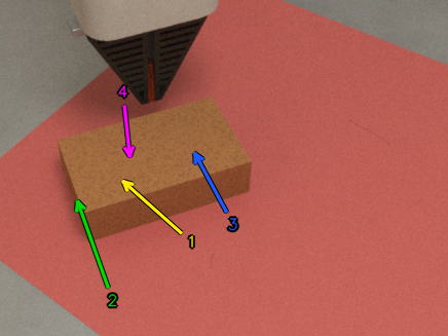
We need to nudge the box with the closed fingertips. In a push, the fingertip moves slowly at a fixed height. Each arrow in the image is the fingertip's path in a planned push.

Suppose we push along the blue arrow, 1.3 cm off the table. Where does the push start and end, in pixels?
From (226, 211) to (195, 153)

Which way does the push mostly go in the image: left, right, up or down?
up

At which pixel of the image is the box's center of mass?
(153, 165)

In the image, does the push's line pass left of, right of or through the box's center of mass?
Right of it

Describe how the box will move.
It slides, and turns counterclockwise by about 25° (seen from above).
